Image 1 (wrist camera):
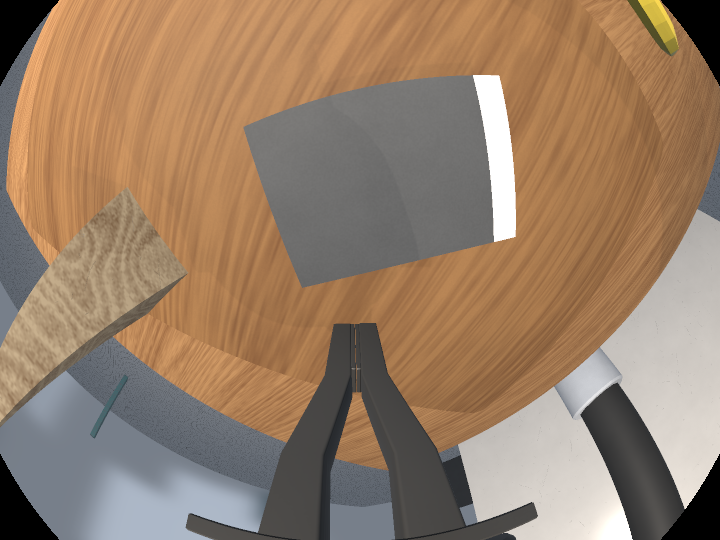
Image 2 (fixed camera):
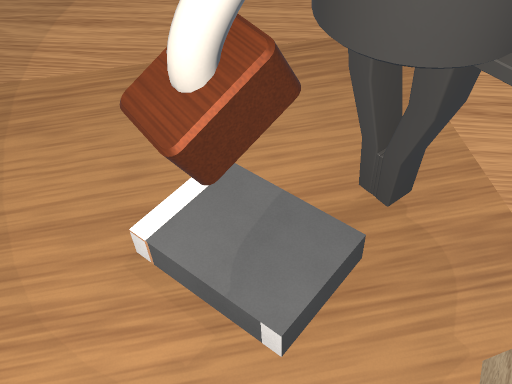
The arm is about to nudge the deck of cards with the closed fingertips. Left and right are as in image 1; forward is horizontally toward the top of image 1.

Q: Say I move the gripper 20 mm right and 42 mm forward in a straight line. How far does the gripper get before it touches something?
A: About 35 mm
